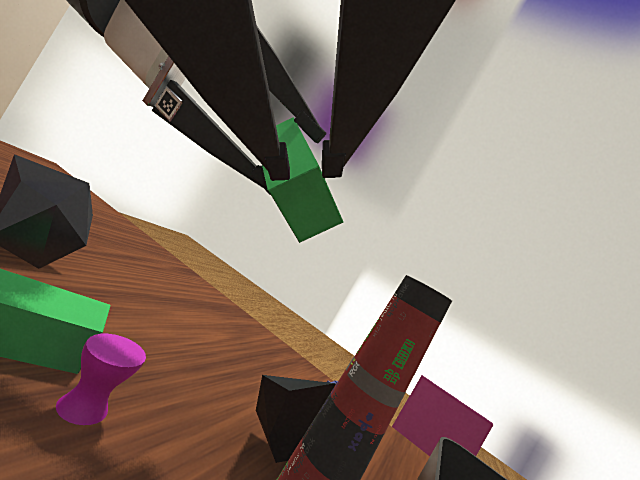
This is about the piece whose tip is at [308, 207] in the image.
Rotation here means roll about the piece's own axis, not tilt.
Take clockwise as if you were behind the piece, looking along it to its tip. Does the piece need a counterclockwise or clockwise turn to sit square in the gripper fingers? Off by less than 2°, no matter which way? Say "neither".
Clockwise
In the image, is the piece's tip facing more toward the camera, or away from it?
Toward
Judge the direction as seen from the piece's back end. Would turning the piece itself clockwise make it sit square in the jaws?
Yes
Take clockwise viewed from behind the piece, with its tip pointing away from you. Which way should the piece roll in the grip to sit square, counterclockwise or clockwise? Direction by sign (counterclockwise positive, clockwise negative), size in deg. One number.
-25.4
